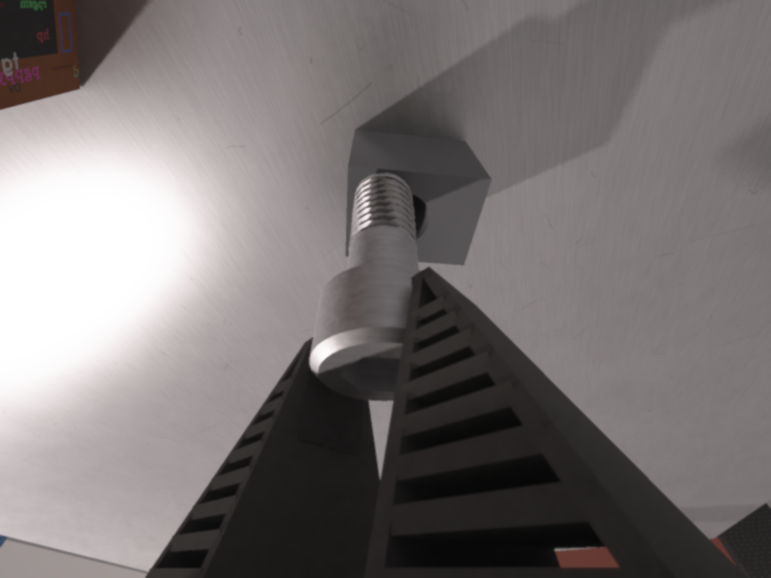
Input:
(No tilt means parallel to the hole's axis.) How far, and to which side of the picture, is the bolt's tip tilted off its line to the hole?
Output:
2° to the right

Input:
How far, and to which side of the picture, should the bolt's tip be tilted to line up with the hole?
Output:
2° to the left

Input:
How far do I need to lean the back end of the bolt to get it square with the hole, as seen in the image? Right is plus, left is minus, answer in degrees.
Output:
2°

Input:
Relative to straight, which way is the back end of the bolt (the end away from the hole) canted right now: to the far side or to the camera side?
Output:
Far side

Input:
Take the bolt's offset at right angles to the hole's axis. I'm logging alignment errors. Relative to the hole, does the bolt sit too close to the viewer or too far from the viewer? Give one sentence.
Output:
It sits too close to the viewer.

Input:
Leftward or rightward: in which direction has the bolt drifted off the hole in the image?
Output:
Leftward

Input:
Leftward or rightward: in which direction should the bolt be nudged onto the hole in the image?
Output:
Rightward
